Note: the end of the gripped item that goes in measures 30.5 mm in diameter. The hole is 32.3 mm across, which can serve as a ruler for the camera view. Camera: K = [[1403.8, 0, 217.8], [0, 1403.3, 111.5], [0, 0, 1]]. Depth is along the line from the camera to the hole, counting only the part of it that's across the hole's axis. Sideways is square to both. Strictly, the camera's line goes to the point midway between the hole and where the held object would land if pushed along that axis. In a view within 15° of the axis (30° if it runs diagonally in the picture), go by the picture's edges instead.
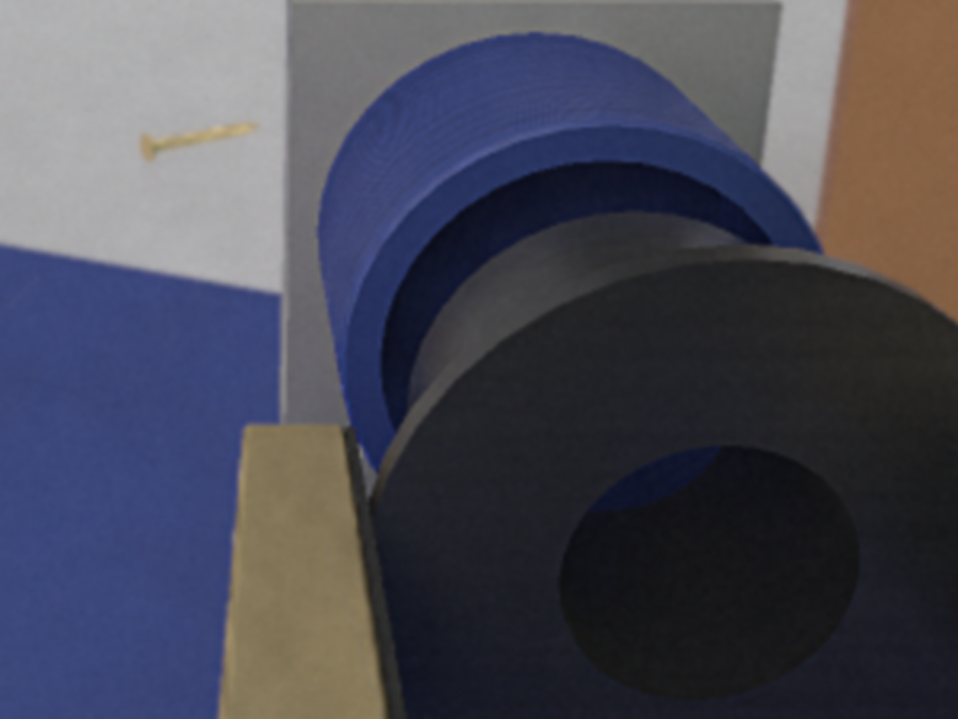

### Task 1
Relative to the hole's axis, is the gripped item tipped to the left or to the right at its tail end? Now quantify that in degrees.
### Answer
0°

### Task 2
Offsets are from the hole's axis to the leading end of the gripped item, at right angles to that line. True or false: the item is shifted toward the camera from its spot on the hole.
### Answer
False

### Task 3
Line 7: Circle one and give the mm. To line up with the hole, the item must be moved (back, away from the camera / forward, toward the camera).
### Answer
Forward, toward the camera, 0.7 mm

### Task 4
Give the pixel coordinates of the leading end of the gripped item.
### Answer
[615, 405]

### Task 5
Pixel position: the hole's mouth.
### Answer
[589, 356]

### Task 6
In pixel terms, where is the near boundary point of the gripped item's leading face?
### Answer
[526, 238]

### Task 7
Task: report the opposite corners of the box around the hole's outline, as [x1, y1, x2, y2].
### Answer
[381, 162, 799, 534]

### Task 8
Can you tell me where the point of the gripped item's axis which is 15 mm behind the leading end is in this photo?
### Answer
[682, 527]

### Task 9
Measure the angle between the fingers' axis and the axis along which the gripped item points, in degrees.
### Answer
1°

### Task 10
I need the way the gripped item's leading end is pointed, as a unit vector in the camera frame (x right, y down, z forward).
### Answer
[-0.01, -0.31, 0.95]

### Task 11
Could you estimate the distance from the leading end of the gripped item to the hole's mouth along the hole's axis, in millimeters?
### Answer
6.3 mm

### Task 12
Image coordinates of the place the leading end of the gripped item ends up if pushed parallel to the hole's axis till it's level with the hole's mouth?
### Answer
[593, 363]

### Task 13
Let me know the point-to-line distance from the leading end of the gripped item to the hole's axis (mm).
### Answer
0.7 mm

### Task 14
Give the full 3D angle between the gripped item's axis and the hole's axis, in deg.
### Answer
0°
